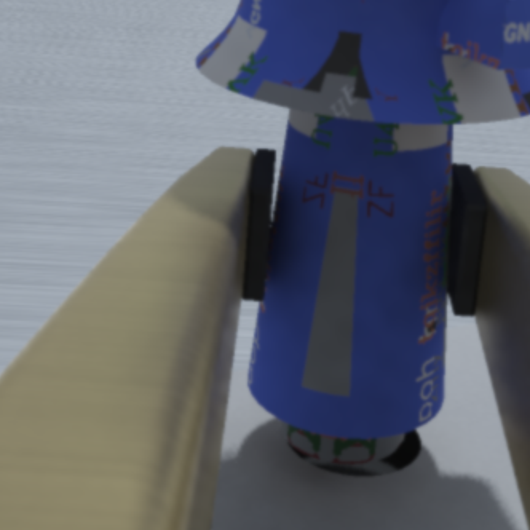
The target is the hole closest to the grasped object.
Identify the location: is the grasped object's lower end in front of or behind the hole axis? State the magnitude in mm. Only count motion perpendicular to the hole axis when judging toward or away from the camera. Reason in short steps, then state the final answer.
Tip at [341, 429], hole at [353, 436]
Gap along the axis ≈ 2.2 mm
Pushed straight in, it lands at [339, 446]
Its miss has a component of 11.0 px toward the viewer
Scale that way ≈ 4.57 px/mm
Offset = 11.0 / 4.57 = 2.4 mm
=> 2.4 mm in front
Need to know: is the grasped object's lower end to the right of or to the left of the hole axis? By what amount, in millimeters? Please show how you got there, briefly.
Tip at [341, 429], hole at [353, 436]
Gap along the axis ≈ 2.2 mm
Pushed straight in, it lands at [339, 446]
Its miss has a component of 12.6 px to the left
Scale that way ≈ 8.39 px/mm
Offset = 12.6 / 8.39 = 1.5 mm
=> 1.5 mm left
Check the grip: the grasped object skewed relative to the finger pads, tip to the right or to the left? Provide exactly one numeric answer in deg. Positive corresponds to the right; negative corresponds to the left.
0
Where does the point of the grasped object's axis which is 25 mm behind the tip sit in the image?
[360, 231]
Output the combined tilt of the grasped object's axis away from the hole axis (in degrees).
0
